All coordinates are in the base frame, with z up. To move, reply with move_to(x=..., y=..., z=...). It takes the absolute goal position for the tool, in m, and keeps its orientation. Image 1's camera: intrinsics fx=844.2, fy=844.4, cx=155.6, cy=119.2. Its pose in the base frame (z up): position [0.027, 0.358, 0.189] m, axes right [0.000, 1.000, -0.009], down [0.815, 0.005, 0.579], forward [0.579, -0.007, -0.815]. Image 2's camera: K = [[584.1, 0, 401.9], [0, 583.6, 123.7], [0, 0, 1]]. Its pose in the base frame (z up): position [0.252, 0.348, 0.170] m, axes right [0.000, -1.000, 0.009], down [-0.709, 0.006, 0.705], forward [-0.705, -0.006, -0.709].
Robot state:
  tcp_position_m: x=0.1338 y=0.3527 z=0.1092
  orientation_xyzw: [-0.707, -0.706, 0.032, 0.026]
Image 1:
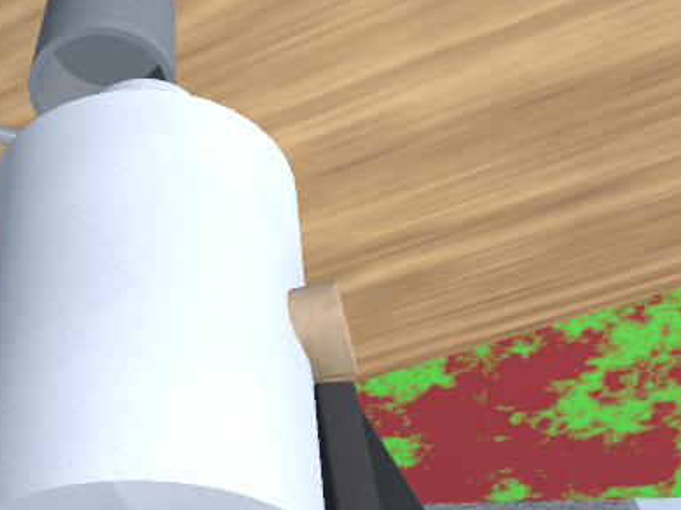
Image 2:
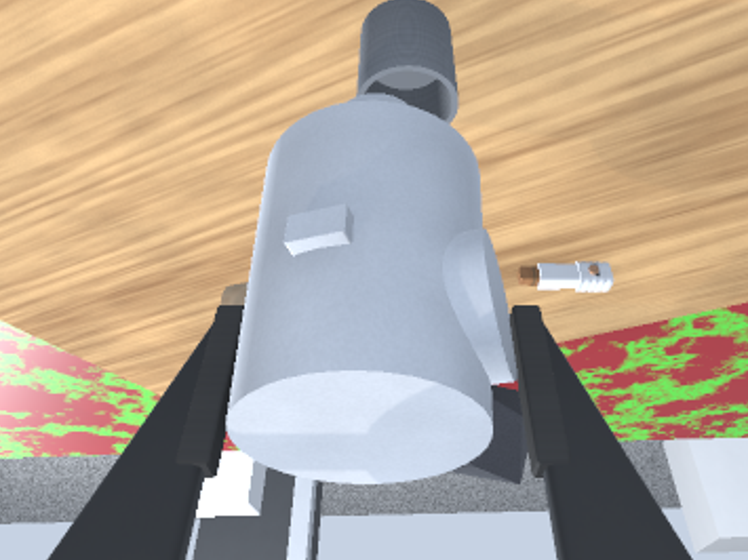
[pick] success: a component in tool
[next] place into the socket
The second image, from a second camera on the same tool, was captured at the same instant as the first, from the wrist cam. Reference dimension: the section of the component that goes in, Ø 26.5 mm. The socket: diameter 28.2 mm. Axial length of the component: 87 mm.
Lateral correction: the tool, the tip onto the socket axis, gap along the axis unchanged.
move_to(x=0.1323, y=0.3434, z=0.1092)
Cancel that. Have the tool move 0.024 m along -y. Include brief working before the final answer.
Now at x=0.1338 y=0.3527 z=0.1092
Move by x=0.0000 y=-0.0240 z=0.0000
x: 0.1338 + 0.0000 = 0.1338
y: 0.3527 - 0.0240 = 0.3287
z: 0.1092 + 0.0000 = 0.1092
Answer: move_to(x=0.1338, y=0.3287, z=0.1092)
